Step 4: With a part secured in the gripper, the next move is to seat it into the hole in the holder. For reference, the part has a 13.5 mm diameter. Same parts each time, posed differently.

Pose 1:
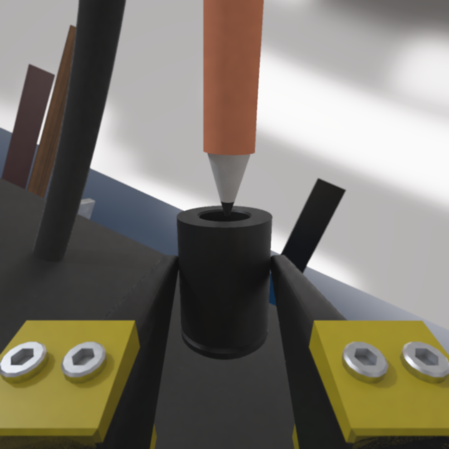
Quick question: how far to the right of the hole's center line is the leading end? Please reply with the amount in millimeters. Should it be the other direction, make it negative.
1
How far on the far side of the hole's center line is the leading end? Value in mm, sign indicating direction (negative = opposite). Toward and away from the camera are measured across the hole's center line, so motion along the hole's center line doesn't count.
-2
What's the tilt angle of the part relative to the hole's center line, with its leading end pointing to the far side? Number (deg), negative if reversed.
6

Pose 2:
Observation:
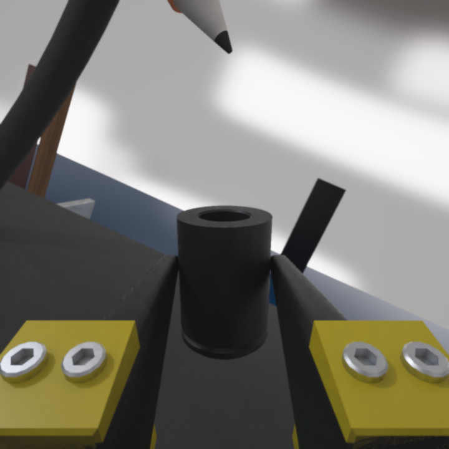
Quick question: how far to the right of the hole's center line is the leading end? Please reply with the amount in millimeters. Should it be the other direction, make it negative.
1
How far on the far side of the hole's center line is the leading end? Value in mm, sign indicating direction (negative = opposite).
1
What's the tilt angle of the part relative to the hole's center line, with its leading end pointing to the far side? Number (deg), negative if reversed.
-12

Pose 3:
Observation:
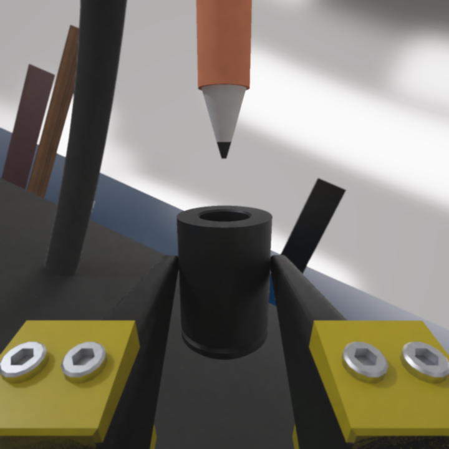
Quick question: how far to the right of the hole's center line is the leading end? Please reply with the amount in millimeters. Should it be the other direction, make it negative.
0
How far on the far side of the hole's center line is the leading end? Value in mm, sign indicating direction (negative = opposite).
0
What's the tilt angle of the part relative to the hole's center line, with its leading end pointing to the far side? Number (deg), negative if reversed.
0

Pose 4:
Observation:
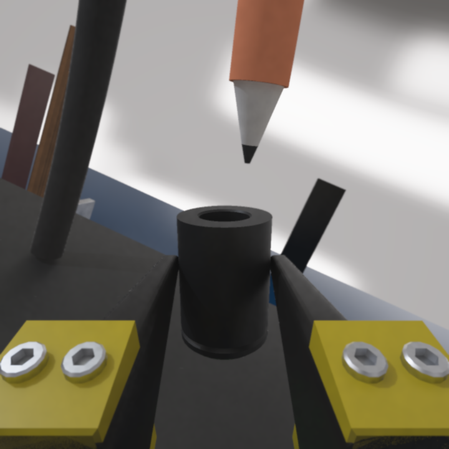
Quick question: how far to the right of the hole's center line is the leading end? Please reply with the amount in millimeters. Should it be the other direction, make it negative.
6
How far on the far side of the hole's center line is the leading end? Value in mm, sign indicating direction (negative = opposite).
-9
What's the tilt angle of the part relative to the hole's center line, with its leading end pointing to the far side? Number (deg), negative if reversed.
5

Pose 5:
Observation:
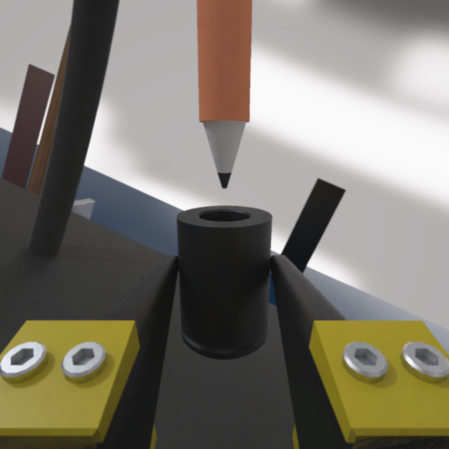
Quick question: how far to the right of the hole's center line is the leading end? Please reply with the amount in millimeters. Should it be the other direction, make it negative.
0
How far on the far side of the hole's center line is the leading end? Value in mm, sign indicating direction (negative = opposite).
0
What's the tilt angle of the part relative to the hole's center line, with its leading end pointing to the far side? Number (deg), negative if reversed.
0

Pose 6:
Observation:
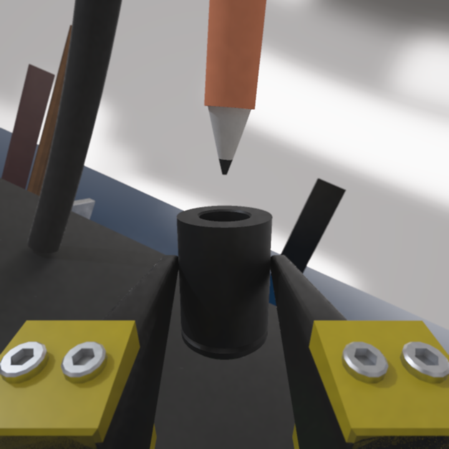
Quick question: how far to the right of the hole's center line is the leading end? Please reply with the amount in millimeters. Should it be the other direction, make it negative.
0
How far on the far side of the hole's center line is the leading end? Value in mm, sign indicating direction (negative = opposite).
2
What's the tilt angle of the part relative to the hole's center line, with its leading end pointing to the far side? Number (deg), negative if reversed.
5

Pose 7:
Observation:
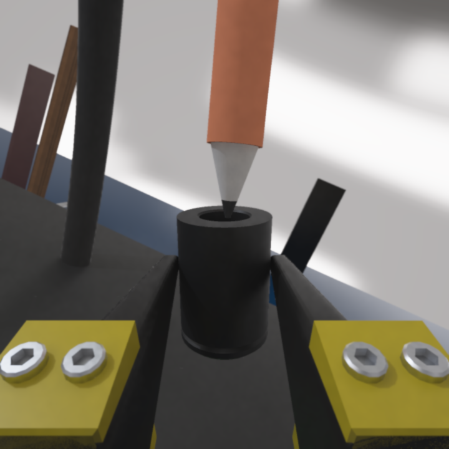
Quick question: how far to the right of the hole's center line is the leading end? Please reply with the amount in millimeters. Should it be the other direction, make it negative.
1
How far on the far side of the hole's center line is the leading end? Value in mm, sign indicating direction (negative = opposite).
-11
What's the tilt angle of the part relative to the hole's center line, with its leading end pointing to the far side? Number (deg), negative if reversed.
-5
